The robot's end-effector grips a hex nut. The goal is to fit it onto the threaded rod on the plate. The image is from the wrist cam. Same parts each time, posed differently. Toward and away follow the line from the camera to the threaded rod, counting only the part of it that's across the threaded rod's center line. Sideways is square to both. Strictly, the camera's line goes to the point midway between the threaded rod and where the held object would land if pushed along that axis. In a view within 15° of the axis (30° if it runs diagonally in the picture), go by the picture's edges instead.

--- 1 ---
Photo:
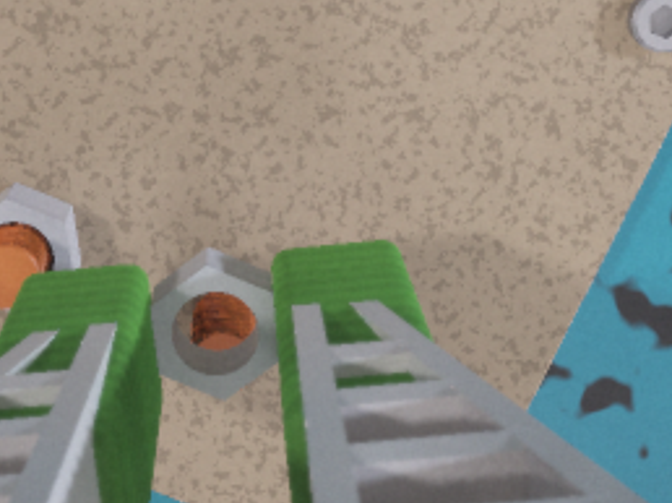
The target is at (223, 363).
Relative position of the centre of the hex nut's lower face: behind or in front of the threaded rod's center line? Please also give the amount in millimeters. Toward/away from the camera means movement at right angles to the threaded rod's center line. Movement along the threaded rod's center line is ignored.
In front, 6 mm
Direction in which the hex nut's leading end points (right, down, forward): [0.02, -0.13, 0.99]

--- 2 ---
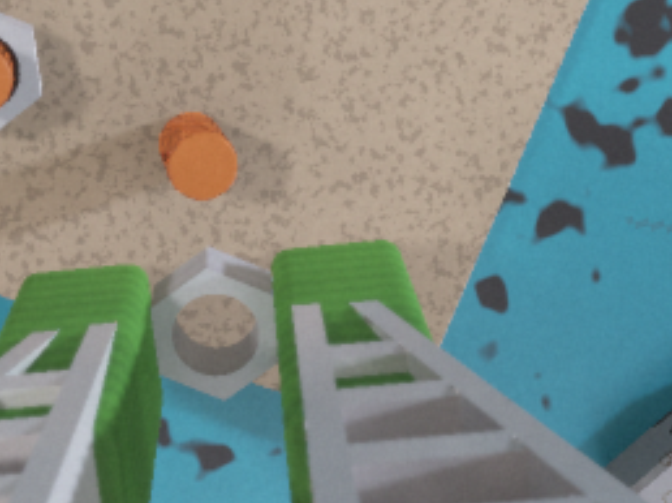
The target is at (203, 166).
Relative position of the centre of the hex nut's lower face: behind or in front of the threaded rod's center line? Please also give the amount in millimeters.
Behind, 11 mm
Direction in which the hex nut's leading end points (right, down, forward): [0.01, -0.18, 0.98]

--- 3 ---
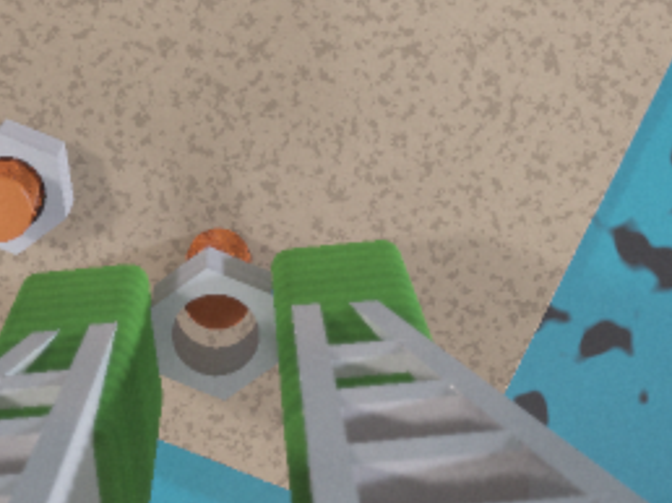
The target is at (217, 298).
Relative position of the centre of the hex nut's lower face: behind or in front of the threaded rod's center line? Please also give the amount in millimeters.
0 mm
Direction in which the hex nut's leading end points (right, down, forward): [0.01, -0.18, 0.98]

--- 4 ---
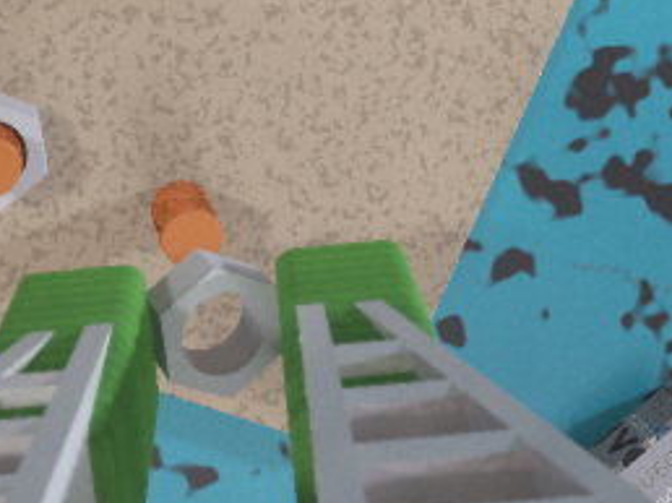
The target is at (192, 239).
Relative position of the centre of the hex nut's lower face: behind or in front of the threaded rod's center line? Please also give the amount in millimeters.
Behind, 1 mm
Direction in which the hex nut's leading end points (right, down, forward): [-0.32, -0.15, 0.93]

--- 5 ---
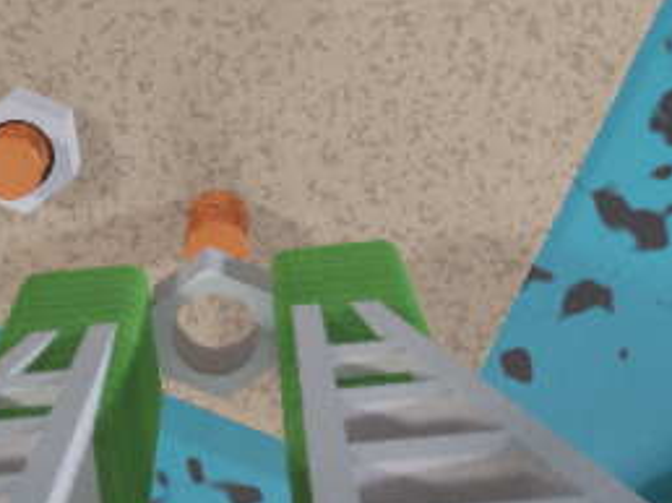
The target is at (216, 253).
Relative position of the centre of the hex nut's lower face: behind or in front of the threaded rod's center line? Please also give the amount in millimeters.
Behind, 2 mm
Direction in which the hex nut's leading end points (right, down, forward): [0.01, -0.18, 0.98]

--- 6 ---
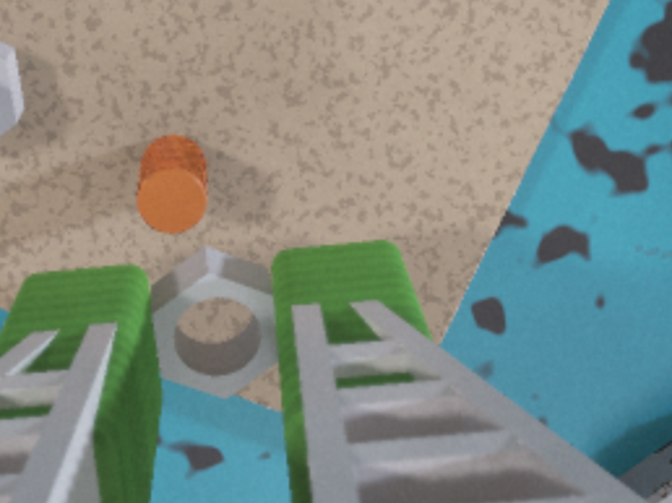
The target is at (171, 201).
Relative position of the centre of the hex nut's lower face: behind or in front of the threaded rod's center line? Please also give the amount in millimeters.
Behind, 8 mm
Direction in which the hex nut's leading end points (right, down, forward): [-0.07, -0.26, 0.96]

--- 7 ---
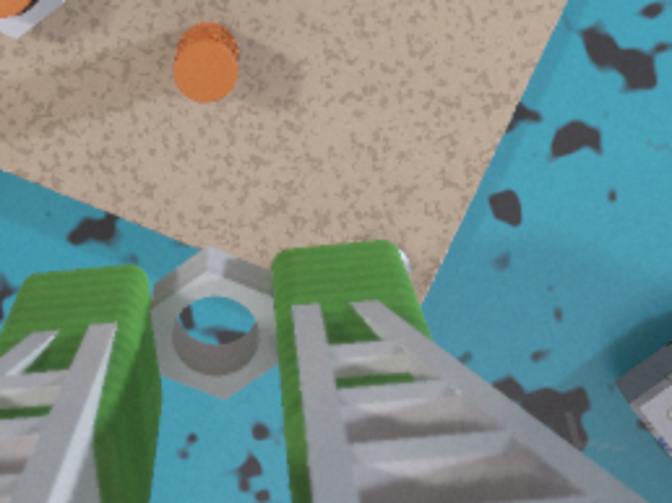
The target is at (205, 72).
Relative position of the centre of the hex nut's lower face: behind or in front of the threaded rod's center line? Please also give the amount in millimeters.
Behind, 17 mm
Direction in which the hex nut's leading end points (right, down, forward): [0.02, -0.23, 0.97]

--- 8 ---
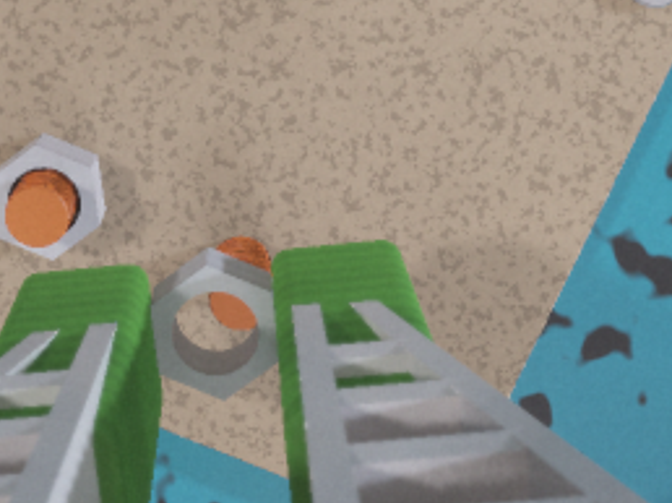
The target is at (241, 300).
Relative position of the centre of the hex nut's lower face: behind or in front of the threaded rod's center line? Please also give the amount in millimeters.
In front, 3 mm
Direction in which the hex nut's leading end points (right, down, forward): [0.02, -0.12, 0.99]
